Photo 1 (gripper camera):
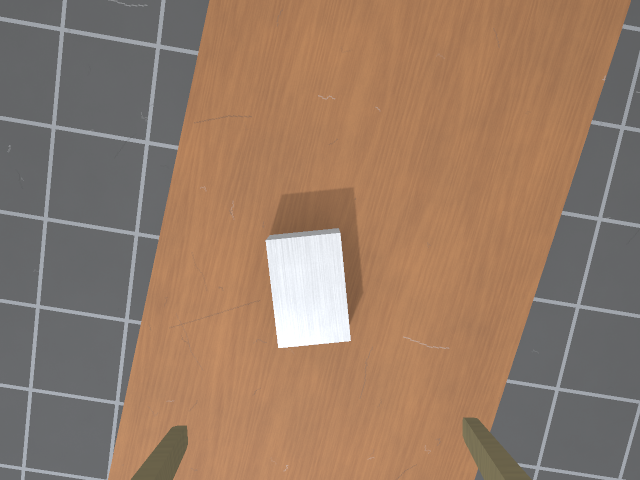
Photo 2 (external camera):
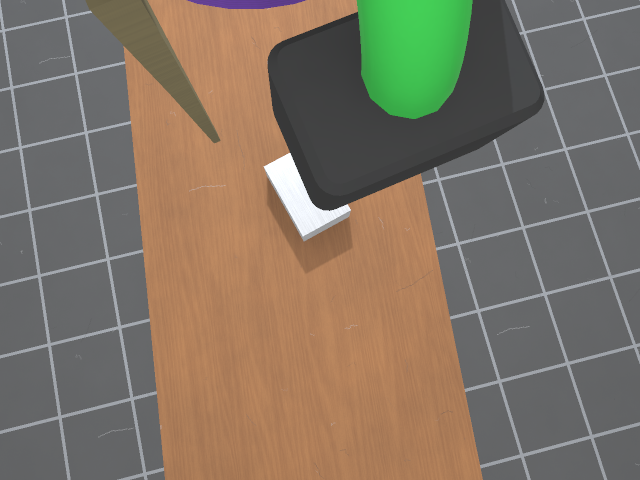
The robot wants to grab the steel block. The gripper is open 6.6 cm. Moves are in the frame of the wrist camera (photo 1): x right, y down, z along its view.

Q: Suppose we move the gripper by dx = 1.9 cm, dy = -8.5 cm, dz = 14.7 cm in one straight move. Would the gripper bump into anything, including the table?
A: No.
